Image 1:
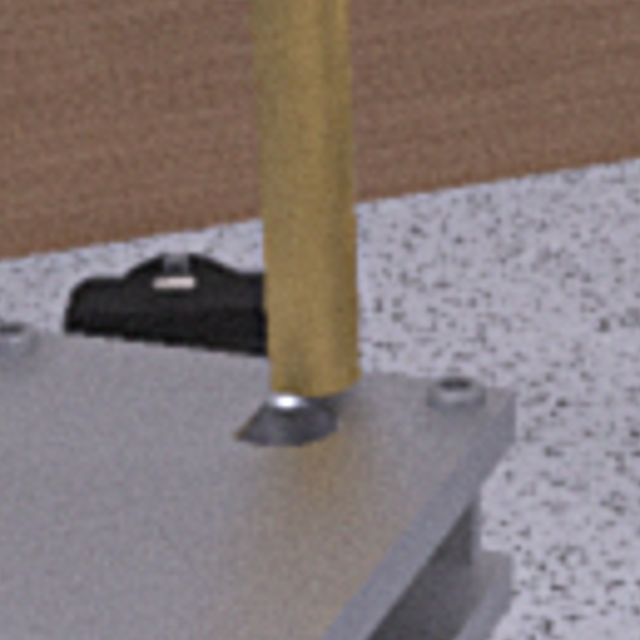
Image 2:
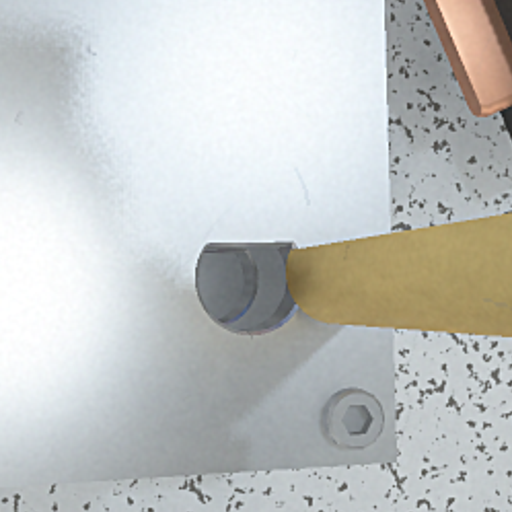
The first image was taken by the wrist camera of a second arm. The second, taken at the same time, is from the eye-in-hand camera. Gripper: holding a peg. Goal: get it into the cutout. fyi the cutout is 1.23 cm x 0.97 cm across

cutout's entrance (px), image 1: (282, 422)
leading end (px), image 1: (309, 376)
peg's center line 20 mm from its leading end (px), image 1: (302, 206)
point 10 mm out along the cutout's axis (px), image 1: (279, 338)
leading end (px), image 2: (335, 272)
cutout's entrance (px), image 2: (251, 277)
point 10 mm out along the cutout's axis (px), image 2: (276, 277)
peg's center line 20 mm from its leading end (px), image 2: (406, 266)
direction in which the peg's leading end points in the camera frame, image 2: [-0.19, 0.04, 0.98]
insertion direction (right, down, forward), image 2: [-0.20, 0.03, 0.98]
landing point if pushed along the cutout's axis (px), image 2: (330, 272)
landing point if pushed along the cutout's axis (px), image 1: (310, 390)

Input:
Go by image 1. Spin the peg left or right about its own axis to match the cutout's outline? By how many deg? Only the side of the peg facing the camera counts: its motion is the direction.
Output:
8° left

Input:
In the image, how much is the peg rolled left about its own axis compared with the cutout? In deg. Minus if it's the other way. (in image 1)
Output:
-8

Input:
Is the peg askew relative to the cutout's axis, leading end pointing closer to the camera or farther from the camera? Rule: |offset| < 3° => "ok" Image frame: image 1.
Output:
ok

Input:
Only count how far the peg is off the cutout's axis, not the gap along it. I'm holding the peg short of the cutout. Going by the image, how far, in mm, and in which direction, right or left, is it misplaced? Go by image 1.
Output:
3.2 mm, right

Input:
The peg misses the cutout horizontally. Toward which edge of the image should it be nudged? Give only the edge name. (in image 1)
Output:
left

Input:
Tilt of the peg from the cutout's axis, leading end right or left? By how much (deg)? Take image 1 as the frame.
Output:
1° right

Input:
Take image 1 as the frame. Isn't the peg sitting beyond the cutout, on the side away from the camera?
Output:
Yes

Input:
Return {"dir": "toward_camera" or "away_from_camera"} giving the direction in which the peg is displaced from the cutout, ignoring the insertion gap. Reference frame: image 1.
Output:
{"dir": "away_from_camera"}

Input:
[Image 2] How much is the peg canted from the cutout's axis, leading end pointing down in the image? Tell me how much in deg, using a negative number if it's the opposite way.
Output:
1
